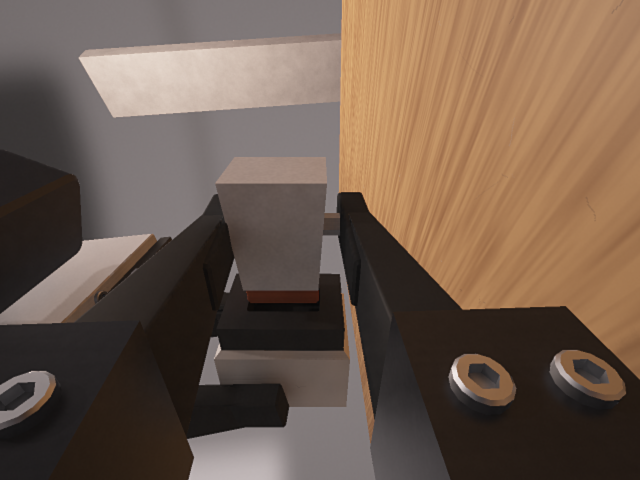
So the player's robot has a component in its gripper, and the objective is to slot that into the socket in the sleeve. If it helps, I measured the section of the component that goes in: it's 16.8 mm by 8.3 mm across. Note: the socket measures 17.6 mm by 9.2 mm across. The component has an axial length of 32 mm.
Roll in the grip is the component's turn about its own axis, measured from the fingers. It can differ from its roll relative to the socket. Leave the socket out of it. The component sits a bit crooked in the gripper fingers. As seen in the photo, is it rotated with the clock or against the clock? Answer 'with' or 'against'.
with
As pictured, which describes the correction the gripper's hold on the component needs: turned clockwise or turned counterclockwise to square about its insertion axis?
It needs to be turned counterclockwise.
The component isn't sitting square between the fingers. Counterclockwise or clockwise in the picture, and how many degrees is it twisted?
Clockwise, 2.9°
